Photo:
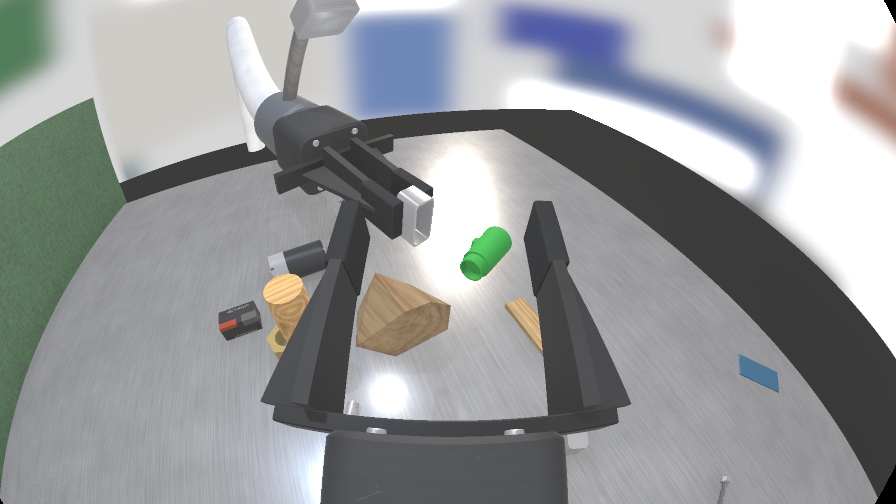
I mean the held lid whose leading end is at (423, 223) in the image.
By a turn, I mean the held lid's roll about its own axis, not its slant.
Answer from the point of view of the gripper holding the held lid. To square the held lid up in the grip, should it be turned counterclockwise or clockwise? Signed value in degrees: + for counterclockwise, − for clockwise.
1.4
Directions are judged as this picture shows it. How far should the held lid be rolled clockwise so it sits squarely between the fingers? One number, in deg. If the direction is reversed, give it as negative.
1.4
